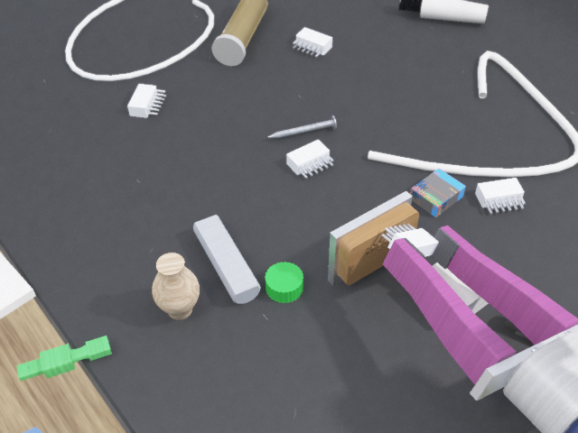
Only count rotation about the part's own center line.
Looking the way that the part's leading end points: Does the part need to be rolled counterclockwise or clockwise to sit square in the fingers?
Counterclockwise
